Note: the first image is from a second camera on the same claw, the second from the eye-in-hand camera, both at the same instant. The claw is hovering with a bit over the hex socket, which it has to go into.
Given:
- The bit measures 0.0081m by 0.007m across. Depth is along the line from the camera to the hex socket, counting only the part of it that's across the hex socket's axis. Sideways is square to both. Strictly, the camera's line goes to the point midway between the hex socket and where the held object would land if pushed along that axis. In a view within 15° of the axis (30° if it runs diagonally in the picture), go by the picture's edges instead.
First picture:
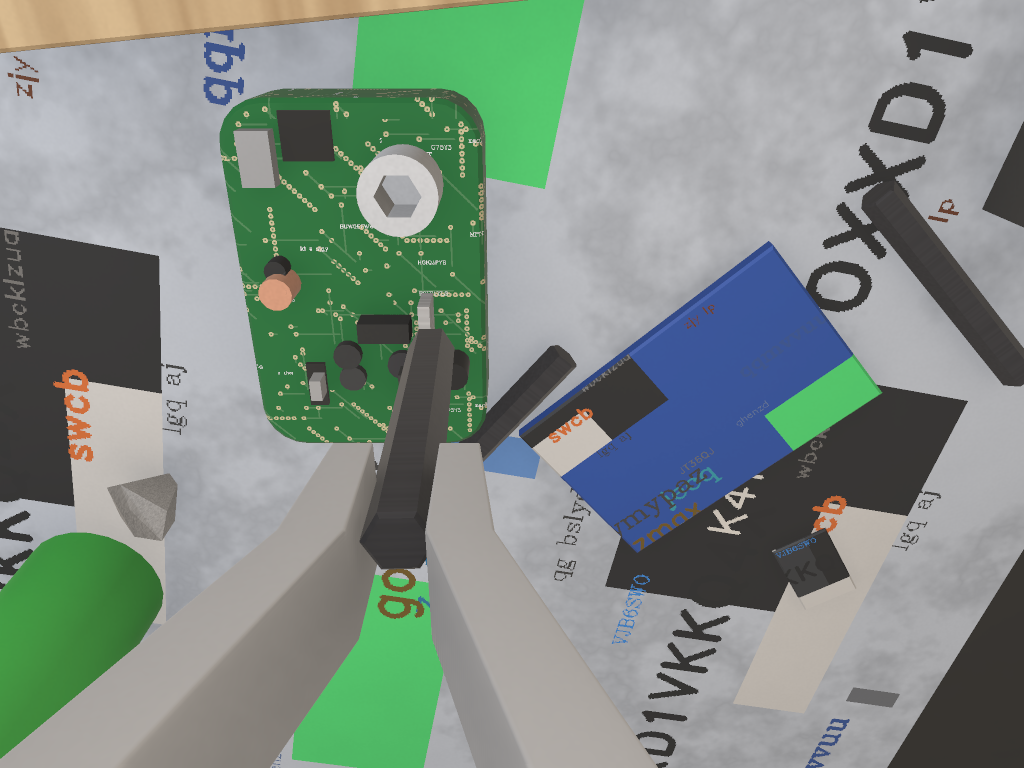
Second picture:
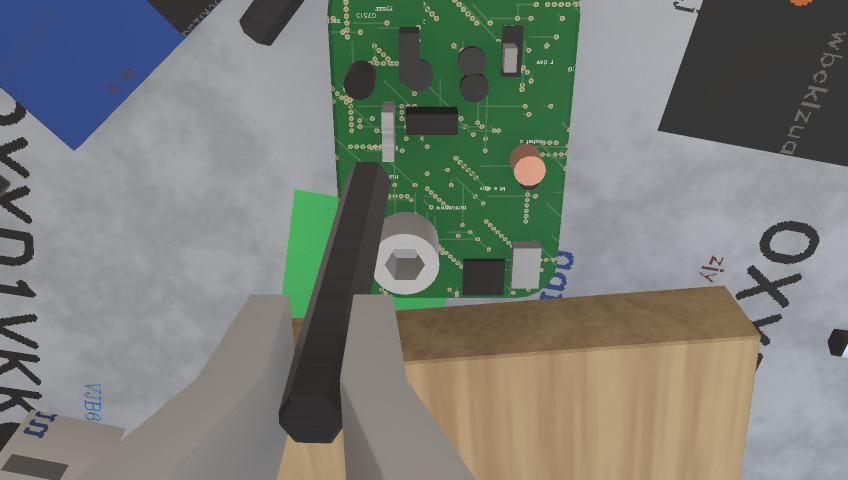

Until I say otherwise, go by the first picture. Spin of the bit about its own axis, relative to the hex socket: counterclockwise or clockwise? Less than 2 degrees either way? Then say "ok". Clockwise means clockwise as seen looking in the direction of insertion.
ok
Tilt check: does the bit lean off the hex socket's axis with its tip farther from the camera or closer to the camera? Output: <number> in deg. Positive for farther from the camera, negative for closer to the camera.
5
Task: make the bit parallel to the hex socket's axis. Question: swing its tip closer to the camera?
Yes
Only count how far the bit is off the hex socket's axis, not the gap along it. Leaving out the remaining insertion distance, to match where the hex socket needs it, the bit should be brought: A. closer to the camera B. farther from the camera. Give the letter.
A
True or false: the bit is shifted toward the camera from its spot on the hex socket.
False
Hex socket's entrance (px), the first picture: (397, 196)
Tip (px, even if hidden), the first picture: (431, 347)
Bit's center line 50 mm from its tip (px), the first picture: (406, 492)
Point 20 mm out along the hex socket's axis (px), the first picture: (379, 226)
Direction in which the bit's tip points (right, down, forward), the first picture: [-0.04, -0.38, 0.92]
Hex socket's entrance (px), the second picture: (404, 264)
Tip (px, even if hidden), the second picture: (368, 178)
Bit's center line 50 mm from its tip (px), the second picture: (324, 361)
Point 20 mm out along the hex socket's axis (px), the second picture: (402, 317)
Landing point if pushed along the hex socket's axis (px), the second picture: (372, 156)
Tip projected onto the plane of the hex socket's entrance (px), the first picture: (437, 322)
